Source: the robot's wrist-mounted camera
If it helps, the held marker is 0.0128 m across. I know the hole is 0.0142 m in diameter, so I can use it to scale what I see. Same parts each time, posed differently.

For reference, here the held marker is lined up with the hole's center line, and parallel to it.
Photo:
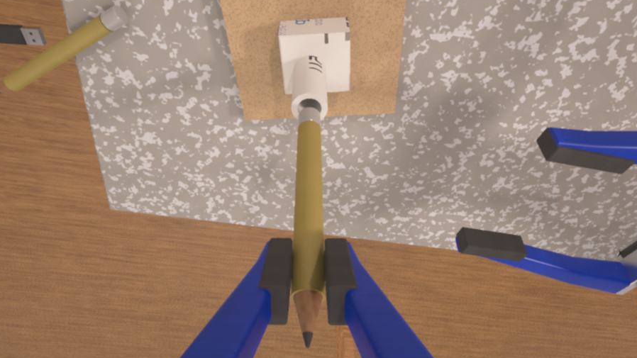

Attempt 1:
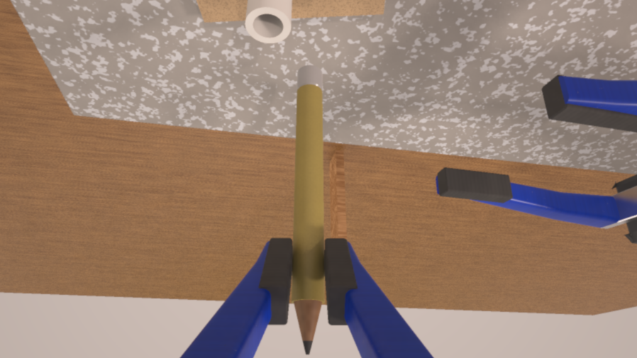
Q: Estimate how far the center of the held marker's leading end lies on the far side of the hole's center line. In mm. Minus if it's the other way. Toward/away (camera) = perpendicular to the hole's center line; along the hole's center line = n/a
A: 23.0
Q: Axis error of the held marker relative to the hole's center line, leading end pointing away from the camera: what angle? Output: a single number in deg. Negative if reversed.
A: 0
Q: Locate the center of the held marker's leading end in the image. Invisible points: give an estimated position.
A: (309, 72)
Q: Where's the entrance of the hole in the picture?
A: (268, 26)
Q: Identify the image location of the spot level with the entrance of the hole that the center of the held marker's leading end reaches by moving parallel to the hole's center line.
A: (309, 63)
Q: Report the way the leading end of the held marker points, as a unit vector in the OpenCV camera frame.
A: [0.00, -0.88, 0.47]

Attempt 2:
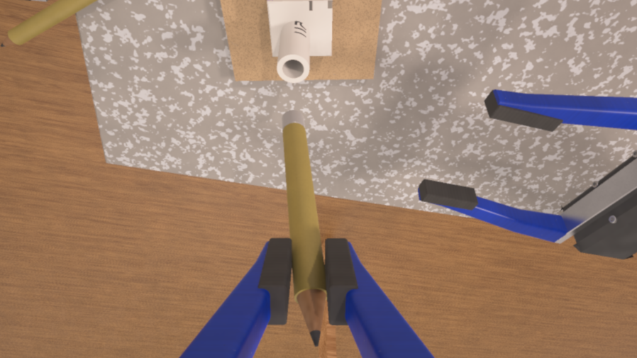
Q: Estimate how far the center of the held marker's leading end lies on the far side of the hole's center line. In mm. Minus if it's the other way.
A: 1.0
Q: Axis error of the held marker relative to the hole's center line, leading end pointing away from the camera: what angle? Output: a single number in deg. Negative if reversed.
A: 5
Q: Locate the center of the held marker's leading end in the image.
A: (292, 118)
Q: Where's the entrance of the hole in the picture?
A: (293, 69)
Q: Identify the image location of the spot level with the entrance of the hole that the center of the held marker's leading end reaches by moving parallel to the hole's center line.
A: (295, 70)
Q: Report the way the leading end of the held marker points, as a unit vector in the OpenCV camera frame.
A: [-0.10, -0.68, 0.73]
